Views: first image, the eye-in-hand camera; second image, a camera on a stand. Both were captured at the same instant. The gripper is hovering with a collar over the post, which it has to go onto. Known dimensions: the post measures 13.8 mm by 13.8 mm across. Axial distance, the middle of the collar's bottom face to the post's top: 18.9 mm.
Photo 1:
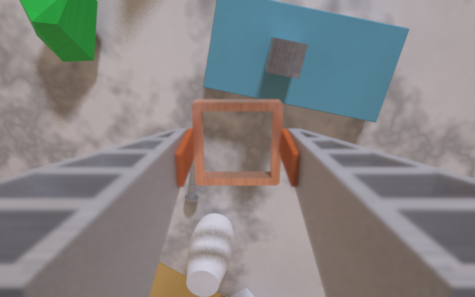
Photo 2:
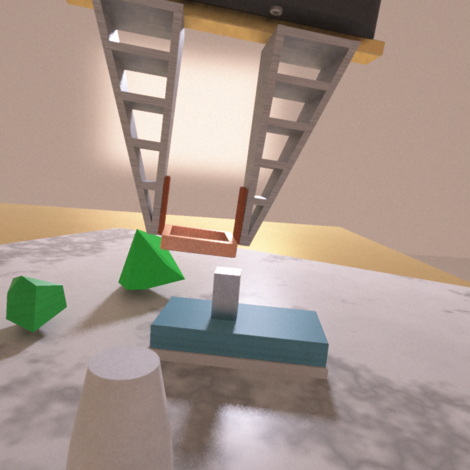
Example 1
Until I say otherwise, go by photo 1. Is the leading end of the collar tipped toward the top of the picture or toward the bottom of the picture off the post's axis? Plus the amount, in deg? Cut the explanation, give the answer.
Down, 0.1 degrees
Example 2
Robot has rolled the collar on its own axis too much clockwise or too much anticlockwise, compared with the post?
anticlockwise
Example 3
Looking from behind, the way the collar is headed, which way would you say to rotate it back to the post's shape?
Clockwise.
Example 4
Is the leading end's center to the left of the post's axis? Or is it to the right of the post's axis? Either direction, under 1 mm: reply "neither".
Left
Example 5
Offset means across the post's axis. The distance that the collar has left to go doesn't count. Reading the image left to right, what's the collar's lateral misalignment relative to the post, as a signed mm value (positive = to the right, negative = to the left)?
-18.6 mm
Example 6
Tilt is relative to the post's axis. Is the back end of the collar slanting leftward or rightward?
It slants rightward.
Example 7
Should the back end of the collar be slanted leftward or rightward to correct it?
It should be slanted leftward.
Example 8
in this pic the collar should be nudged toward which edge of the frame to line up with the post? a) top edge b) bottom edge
a
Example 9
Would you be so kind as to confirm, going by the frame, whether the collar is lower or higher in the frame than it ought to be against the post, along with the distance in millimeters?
Lower, 29.1 mm
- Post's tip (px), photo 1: (286, 58)
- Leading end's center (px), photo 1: (237, 140)
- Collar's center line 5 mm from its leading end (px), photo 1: (237, 145)
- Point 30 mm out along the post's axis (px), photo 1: (294, 65)
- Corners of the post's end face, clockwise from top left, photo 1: (273, 37), (307, 44), (299, 78), (266, 72)
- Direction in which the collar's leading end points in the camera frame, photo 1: [0.00, -0.34, 0.94]
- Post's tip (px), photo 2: (228, 270)
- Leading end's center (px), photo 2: (197, 246)
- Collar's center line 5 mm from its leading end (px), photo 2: (199, 235)
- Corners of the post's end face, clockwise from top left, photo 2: (217, 266), (241, 269), (240, 275), (214, 272)
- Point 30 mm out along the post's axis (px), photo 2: (232, 216)
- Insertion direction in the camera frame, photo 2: [-0.08, 0.98, 0.17]
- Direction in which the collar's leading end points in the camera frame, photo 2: [-0.15, 0.98, 0.15]
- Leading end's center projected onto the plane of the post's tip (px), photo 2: (195, 285)
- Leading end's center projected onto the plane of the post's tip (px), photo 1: (240, 127)
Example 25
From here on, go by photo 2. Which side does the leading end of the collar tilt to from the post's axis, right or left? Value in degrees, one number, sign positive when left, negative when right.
3.8
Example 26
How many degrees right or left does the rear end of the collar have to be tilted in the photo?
3.8° left.
